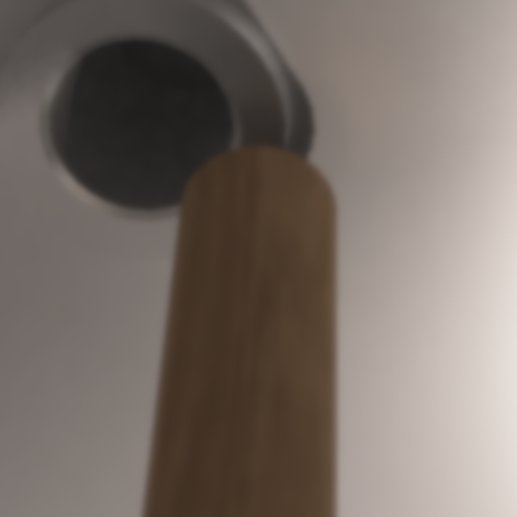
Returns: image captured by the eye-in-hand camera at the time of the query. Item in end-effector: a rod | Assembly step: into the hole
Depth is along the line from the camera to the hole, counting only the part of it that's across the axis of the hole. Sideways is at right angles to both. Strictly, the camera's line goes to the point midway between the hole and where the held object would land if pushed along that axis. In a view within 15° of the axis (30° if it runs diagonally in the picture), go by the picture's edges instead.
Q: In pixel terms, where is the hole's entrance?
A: (140, 129)
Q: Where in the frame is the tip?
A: (259, 212)
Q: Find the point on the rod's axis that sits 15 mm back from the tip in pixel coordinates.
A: (251, 343)
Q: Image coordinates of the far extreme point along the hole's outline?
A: (114, 208)
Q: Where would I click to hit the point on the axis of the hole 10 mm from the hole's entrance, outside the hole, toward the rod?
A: (116, 183)
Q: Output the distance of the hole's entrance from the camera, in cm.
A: 14.1 cm
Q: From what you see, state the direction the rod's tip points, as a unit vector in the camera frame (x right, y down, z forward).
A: [-0.11, -0.51, 0.85]
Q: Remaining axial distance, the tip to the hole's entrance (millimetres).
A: 3.7 mm
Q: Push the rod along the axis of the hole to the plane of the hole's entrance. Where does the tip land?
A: (264, 192)
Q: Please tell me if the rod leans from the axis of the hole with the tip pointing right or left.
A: left
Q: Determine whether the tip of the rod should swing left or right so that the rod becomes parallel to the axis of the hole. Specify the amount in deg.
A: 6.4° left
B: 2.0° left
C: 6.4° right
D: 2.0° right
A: C
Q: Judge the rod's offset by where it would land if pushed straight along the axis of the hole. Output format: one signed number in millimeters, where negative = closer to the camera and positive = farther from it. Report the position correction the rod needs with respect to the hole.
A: -1.5
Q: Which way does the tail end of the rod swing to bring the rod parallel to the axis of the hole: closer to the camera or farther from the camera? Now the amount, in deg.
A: 8.0° closer
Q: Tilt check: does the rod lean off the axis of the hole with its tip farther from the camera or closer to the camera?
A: closer
